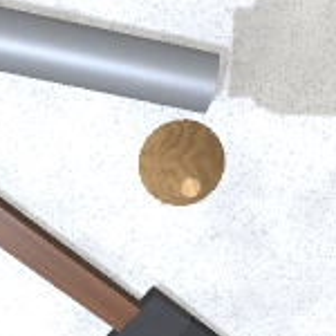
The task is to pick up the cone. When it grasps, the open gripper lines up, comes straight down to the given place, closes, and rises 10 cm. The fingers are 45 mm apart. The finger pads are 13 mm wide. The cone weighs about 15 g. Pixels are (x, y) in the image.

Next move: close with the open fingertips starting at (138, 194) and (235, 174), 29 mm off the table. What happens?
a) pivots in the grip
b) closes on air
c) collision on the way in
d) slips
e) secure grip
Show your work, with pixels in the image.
Way in: clear.
The fingers overlap it by 13 mm from their tips.
Width at the pads: 18 mm
Once gripped, the pads press on it about 25° from head-on.
Weight: about 15 g
Center of mass: (184, 170), 2 mm horizontally from the middle of where it's gripped
The pads can hold that.
Answer: e
